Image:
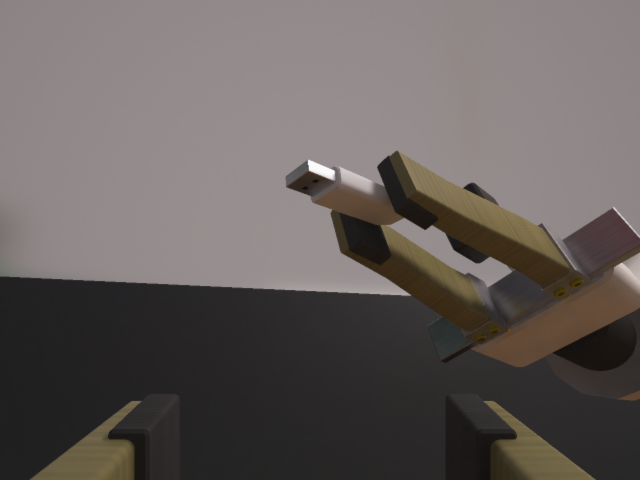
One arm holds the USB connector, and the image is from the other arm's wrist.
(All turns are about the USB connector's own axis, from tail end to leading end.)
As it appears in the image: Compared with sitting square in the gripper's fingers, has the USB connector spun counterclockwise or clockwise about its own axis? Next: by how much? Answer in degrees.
16° clockwise

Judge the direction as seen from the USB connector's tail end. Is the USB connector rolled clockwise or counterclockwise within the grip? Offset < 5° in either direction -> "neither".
Counterclockwise

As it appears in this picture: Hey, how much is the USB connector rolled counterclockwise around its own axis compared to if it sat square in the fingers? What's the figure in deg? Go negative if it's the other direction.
-16

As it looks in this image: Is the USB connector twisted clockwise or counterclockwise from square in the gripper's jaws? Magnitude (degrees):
16° clockwise
